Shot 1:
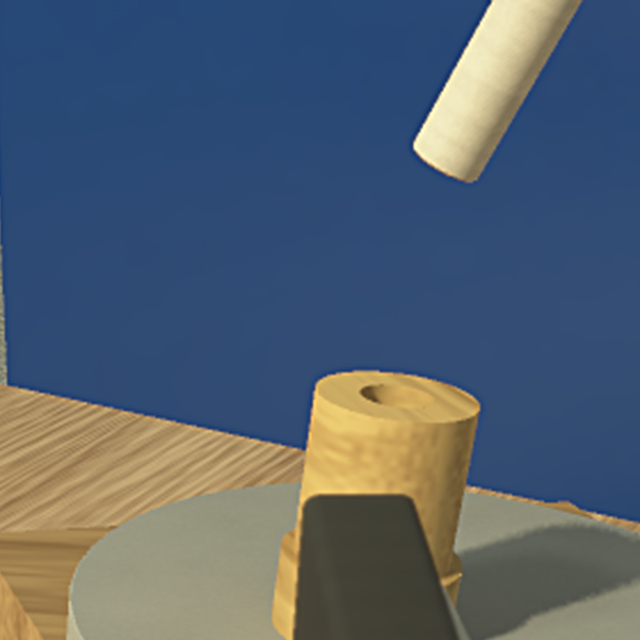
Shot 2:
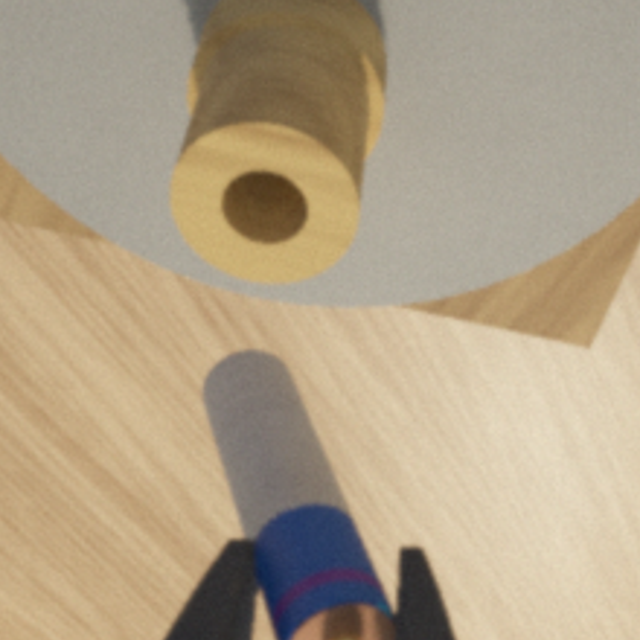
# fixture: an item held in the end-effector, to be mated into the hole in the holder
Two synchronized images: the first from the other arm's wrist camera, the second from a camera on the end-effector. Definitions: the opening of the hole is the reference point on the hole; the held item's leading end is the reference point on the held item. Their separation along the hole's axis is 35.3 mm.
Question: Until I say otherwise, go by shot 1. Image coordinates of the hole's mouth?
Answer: (397, 396)
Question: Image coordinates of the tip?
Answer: (444, 163)
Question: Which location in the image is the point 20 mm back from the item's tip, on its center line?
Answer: (519, 31)
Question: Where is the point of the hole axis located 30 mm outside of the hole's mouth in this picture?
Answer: (429, 198)
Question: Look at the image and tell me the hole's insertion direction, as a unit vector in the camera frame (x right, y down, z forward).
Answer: [-0.08, 0.88, 0.46]
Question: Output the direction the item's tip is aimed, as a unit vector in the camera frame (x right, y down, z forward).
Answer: [-0.40, 0.72, 0.56]
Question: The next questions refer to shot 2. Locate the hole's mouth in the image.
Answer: (264, 208)
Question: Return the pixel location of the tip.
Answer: (247, 388)
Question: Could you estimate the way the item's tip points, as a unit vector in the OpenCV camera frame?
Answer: [-0.29, -0.54, 0.79]
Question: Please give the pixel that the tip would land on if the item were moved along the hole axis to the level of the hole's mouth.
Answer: (280, 210)
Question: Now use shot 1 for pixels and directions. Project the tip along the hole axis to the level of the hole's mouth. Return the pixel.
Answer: (404, 400)
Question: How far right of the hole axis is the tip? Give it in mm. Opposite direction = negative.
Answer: 1.2
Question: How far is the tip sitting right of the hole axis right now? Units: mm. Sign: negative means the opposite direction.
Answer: 1.2
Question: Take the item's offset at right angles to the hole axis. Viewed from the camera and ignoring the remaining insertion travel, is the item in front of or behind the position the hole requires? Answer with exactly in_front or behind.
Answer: in_front
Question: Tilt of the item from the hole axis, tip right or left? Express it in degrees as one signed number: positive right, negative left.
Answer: -21
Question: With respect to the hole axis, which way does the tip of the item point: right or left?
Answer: Left
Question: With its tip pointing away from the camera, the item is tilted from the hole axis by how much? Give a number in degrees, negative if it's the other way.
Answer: 6
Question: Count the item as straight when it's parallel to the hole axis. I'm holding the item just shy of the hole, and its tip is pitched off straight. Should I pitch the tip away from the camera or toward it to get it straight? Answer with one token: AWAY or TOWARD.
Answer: TOWARD
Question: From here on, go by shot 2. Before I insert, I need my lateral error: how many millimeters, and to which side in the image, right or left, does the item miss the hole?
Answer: 2.1 mm, right
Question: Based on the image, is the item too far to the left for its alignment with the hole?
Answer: No
